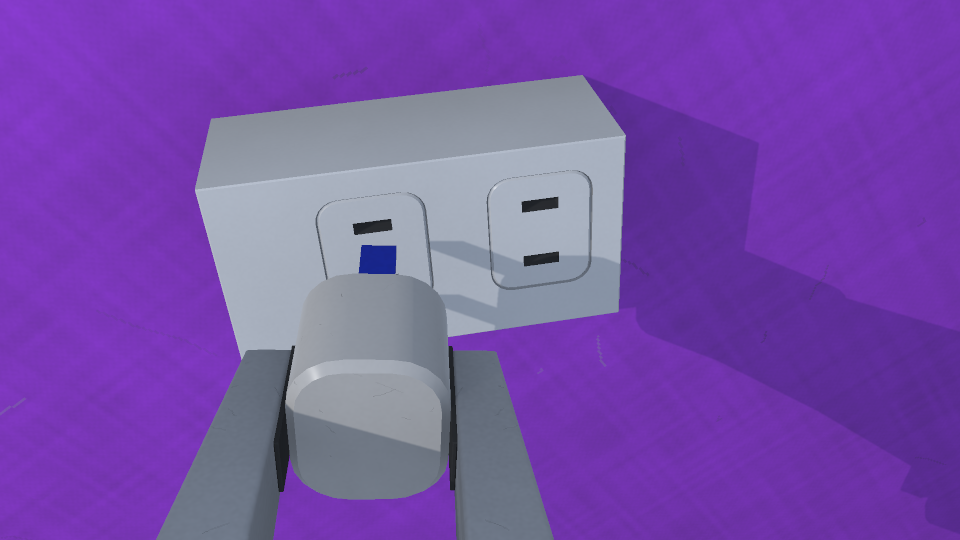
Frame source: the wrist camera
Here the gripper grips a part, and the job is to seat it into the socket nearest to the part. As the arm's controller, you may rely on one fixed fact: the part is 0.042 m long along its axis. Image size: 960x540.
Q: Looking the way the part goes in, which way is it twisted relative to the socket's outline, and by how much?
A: Clockwise, 6.4°

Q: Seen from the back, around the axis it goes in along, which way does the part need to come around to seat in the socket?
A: Counterclockwise

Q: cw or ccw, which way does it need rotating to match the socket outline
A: ccw

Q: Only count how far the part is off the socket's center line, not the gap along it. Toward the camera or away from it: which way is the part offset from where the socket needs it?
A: Toward

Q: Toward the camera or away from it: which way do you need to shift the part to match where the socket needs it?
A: Away

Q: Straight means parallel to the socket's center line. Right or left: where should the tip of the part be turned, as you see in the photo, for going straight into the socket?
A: left
